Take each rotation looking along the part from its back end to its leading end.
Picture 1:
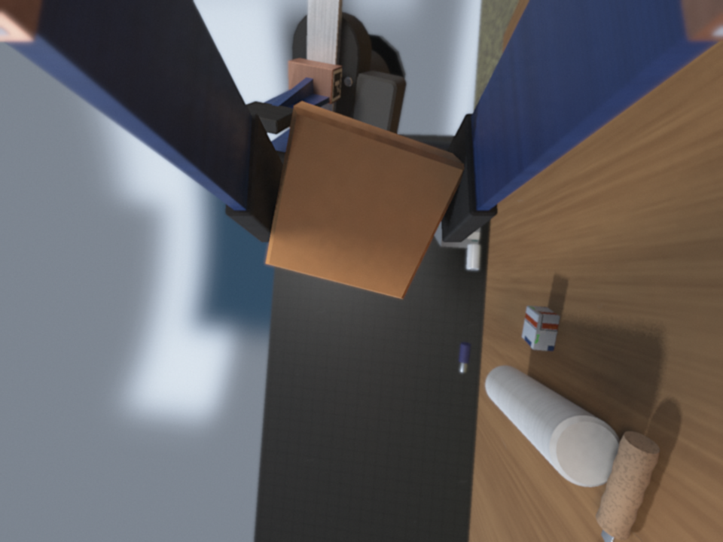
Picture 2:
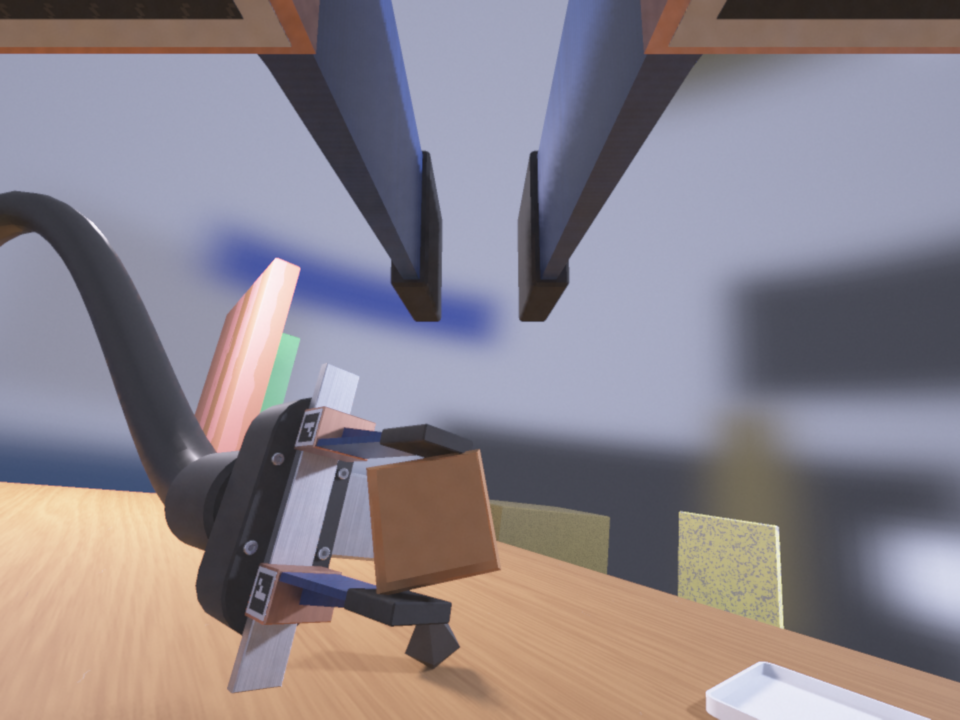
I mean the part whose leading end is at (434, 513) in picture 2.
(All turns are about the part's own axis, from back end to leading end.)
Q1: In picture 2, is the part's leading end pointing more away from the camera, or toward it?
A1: Toward

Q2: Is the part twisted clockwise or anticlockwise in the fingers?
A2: Clockwise

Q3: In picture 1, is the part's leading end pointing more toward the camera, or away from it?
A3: Away
